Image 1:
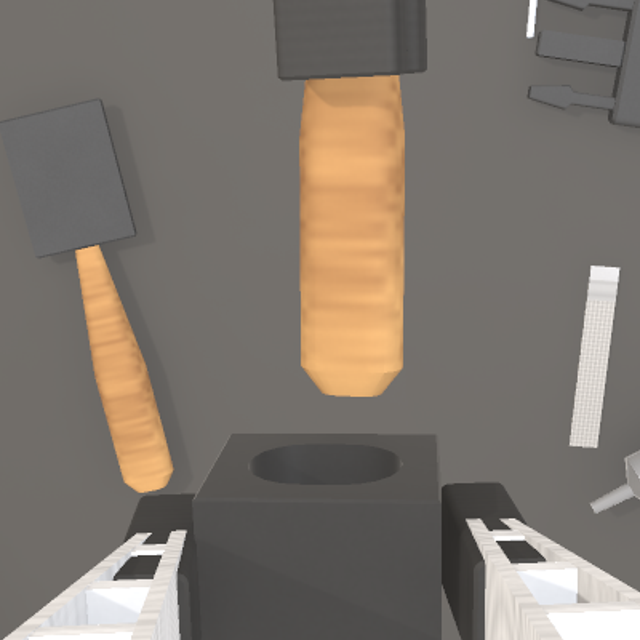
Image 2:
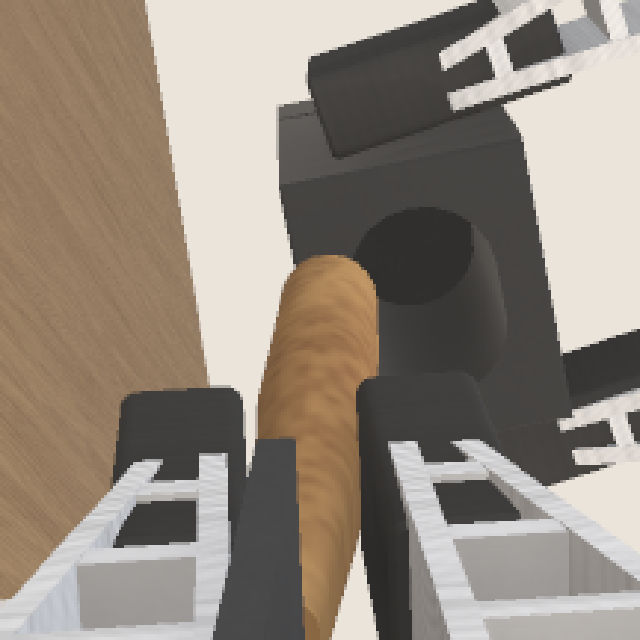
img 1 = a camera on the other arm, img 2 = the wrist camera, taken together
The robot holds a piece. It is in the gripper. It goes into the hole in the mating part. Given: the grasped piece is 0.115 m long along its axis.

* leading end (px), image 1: (351,392)
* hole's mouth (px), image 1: (325,463)
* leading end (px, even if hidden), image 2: (332,315)
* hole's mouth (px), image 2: (428,304)
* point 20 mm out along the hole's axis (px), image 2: (444,363)
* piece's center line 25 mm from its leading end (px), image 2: (321,395)
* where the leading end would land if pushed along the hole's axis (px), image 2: (329,294)
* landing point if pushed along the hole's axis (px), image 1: (352,439)

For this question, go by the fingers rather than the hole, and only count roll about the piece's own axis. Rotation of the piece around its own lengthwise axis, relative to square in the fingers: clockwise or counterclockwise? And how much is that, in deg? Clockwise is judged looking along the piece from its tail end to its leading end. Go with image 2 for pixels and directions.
0 degrees

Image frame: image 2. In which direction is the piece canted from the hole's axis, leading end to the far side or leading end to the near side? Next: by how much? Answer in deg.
1 degree to the far side

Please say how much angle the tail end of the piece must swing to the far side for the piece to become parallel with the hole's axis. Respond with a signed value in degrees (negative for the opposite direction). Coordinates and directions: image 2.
1

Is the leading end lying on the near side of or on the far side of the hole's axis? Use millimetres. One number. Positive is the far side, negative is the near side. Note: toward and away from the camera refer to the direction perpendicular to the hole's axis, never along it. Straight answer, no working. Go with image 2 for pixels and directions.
-3.1

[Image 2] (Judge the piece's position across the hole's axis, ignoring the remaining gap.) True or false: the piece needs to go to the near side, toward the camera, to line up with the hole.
False

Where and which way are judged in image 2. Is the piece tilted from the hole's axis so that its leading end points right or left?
right

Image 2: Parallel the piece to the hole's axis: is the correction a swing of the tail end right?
yes

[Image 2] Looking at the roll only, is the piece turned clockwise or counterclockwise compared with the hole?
clockwise

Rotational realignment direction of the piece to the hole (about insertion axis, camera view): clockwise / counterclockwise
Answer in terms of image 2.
counterclockwise
